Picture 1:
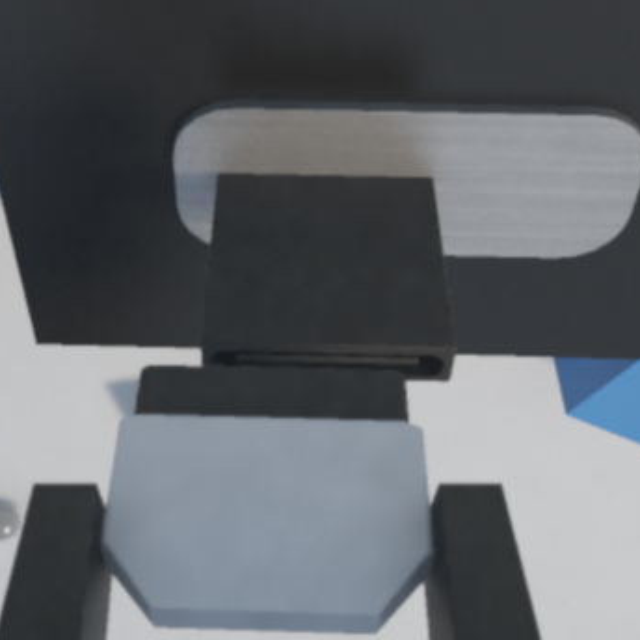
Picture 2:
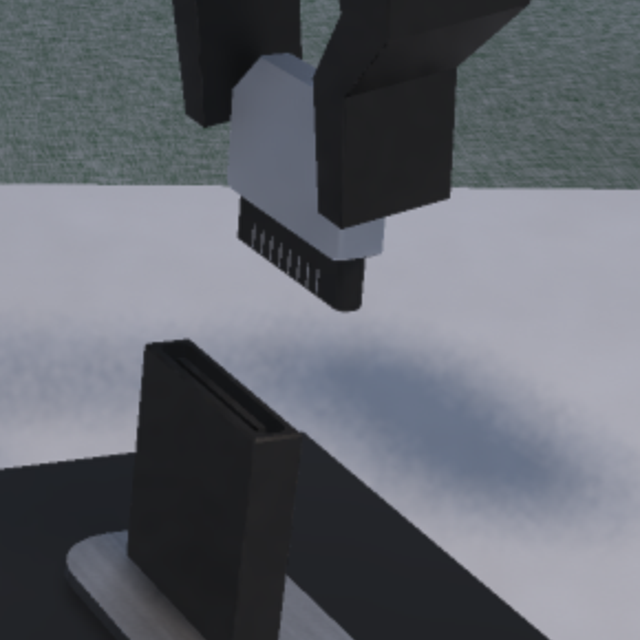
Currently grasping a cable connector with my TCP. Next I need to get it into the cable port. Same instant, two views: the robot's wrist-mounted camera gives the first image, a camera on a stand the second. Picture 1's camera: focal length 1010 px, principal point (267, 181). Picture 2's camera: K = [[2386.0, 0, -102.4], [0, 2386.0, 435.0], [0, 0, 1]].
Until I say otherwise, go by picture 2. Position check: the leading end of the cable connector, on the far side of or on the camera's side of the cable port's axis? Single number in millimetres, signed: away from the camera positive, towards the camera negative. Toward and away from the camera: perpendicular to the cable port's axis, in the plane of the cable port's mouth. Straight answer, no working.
13

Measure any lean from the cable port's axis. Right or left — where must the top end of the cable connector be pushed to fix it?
It must be pushed to the right.

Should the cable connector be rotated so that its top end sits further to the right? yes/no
yes

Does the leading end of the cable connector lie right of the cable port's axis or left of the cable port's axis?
right

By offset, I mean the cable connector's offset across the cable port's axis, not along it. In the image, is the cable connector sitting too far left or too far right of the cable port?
Right
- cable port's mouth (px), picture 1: (327, 364)
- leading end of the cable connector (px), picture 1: (272, 376)
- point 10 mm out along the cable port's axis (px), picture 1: (328, 429)
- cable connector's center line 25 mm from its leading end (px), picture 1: (265, 595)
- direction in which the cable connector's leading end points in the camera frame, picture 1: [0.03, -0.70, 0.72]
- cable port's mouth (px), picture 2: (220, 386)
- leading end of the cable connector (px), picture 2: (296, 272)
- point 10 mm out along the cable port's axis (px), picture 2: (227, 317)
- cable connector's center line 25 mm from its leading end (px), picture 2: (311, 94)
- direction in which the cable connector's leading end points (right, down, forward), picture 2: [0.00, 0.90, 0.43]
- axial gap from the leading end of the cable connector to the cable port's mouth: 12 mm
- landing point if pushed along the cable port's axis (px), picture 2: (287, 356)
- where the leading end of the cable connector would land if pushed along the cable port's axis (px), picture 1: (275, 293)

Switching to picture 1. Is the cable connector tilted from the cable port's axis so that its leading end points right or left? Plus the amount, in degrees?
0 degrees
